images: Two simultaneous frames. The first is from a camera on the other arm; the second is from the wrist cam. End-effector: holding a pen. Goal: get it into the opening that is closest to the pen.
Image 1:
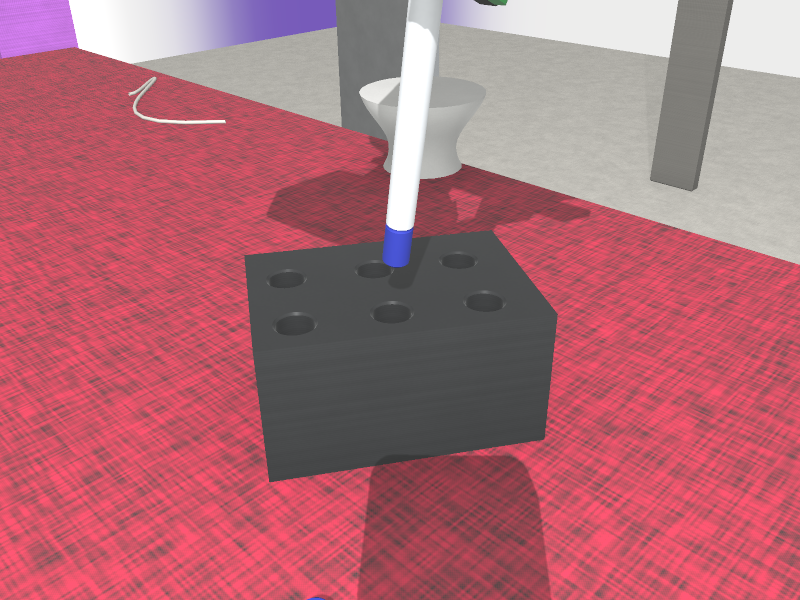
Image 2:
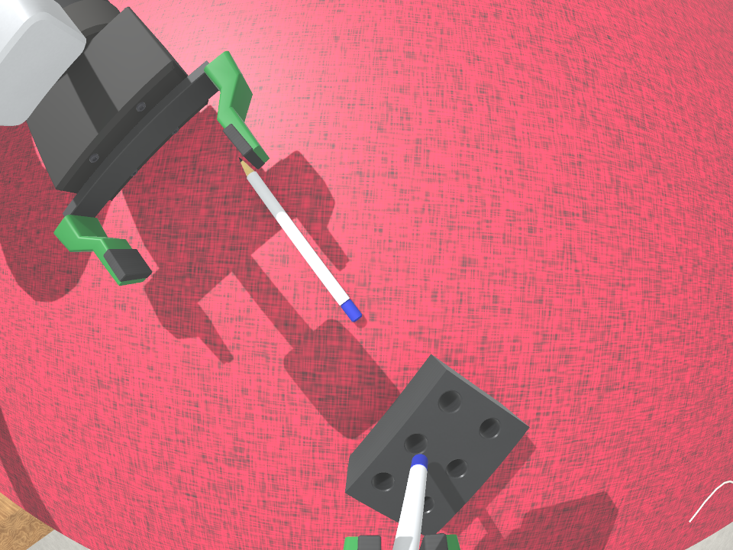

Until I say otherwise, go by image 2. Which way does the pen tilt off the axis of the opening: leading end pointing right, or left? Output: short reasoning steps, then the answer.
Leading end at (420, 460)
50 mm back along its center line: (410, 522)
If it were straight, that would be at (440, 527)
The difference has a component of 26.9 px left
At about 3.24 px/mm, that's 26.9 / 3.24 = 8.3 mm
Its tail end leans asin(8.3 / 50) = 10° that way, so its leading end points right
=> Right
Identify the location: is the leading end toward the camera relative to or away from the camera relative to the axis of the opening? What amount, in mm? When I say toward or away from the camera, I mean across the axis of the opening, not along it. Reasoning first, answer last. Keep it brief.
Image 2: leading end at (420, 460), opening at (416, 444)
Image 1: leading end at (395, 262), opening at (392, 311)
Let g be the gap along the axis, d the offset away from image 2's camera, and s the offset to the right in image 2
s ≈ -0.6 mm
In image 2 it looks 7.5 mm out along the axis: 0.43 g + 0.9 d = 7.5
In image 1 it looks 12.9 mm out along the axis: 0.86 g + 0.46 d + 0.22 s = 12.9
Solving: g = 14.4 mm, d = 1.5 mm
=> 1.5 mm away
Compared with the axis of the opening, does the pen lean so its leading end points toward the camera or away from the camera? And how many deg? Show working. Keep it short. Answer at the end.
Leading end at (420, 460)
50 mm back along its center line: (410, 522)
If it were straight, that would be at (440, 527)
The difference has a component of 12.0 px toward the camera
At about 2.32 px/mm, that's 12.0 / 2.32 = 5.2 mm
Its tail end leans asin(5.2 / 50) = 6° that way, so its leading end points away from the camera
=> 6° away
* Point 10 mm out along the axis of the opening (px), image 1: (391, 278)
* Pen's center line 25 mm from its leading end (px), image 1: (405, 177)
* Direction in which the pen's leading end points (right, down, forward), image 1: [-0.10, 0.77, 0.62]
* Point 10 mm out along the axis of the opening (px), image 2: (419, 453)
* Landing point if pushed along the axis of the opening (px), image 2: (416, 447)
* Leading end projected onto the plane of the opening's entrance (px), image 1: (396, 309)
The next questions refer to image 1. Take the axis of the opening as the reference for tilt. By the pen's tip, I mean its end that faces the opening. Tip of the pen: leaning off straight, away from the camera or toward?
Away
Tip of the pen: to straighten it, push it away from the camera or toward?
Toward
